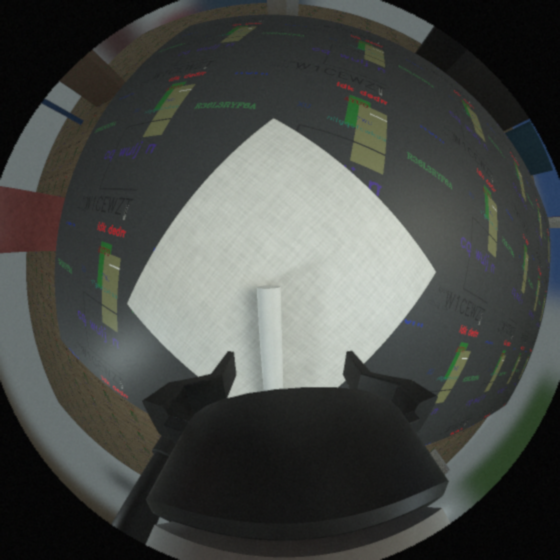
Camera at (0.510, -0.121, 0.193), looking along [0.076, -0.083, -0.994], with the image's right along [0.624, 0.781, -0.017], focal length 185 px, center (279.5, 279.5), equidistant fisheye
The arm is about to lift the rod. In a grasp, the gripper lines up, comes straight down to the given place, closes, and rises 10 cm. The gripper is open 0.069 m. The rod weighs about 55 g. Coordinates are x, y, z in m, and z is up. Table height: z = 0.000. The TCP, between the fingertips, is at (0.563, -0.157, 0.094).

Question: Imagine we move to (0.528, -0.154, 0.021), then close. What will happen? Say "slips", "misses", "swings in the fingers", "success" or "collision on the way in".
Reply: slips
